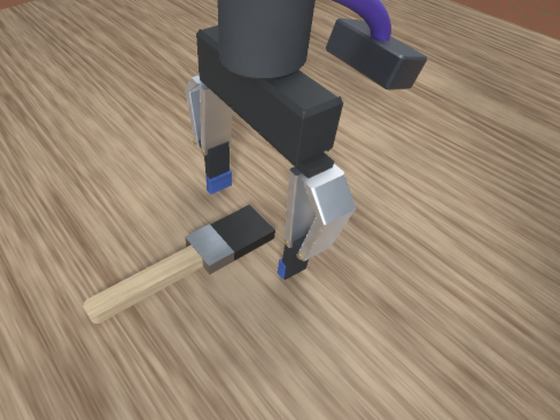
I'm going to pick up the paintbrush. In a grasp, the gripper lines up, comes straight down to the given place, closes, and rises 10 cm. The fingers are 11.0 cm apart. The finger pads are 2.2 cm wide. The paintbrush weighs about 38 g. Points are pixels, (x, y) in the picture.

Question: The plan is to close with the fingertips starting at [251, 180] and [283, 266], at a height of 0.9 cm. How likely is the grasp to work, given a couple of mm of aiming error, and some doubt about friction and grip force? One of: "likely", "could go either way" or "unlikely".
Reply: could go either way
